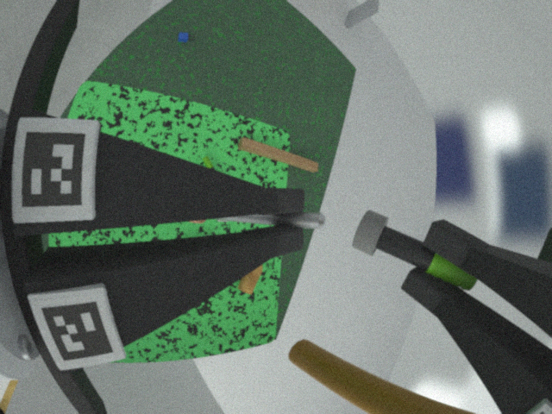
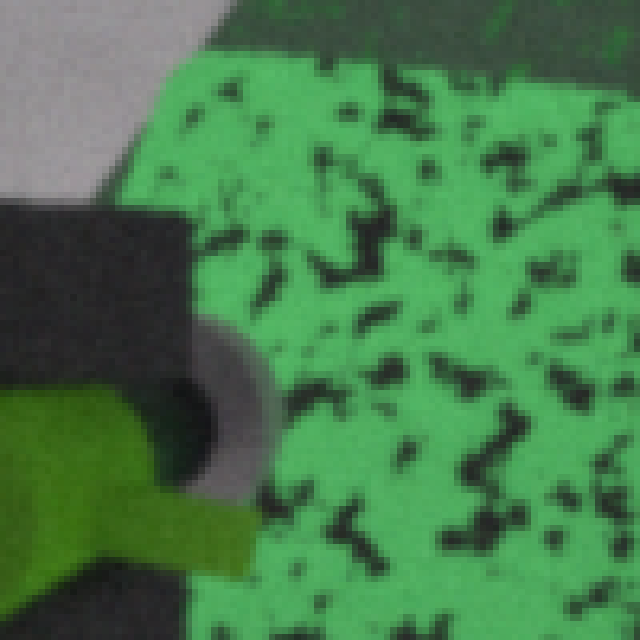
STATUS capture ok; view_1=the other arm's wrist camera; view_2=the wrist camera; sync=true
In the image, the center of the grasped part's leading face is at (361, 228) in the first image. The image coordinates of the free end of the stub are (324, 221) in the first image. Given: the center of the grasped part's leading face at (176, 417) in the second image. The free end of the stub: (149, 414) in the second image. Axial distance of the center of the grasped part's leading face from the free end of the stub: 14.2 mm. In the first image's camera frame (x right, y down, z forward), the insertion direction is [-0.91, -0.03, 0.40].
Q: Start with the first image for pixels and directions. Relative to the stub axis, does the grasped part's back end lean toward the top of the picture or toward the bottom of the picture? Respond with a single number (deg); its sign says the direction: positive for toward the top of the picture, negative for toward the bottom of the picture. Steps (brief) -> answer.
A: Leading end at (361, 228)
30 mm back along its center line: (432, 259)
If it were straight, that would be at (436, 231)
The difference has a component of 27.4 px toward the bottom of the picture
At about 2.74 px/mm, that's 27.4 / 2.74 = 10.0 mm
Its back end leans asin(10.0 / 30) = 19° that way, so its leading end points toward the top of the picture
Answer: -19
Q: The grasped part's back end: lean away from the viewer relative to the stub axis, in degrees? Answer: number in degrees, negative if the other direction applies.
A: -9
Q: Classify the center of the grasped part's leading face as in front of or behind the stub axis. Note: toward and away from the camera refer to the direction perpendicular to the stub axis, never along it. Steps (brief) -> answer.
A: Leading end at (361, 228), stub at (324, 221)
Gap along the axis ≈ 14.2 mm
Pushed straight on, it lands at (325, 226)
Its miss has a component of 1.5 px away from the viewer
Scale that way ≈ 0.56 px/mm
Offset = 1.5 / 0.56 = 2.7 mm
Answer: Behind
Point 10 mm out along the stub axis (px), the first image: (350, 222)
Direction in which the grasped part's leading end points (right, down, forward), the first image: [-0.77, -0.35, 0.53]
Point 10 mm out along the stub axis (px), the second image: (151, 389)
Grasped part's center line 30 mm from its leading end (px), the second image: (56, 468)
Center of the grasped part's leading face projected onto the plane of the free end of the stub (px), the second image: (170, 450)
